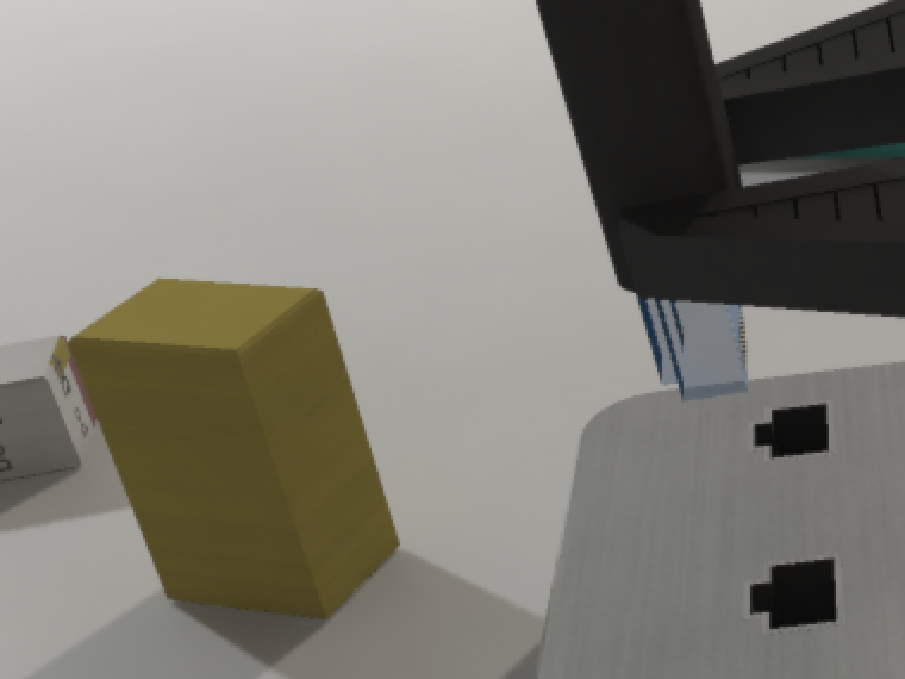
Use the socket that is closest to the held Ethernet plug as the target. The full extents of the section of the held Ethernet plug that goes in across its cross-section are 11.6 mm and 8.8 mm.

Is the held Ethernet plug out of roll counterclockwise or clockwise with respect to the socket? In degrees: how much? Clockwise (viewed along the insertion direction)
counterclockwise, 1 degree
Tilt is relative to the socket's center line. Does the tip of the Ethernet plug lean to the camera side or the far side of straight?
It leans to the far side, by 9°.
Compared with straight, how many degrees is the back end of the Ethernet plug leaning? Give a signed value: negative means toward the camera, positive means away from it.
-9°
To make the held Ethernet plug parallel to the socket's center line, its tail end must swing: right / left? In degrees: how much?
right, 3 degrees
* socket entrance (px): [802, 593]
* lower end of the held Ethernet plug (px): [715, 363]
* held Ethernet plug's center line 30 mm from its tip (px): [649, 108]
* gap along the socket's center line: 30 mm
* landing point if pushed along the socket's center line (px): [759, 600]
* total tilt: 10 degrees
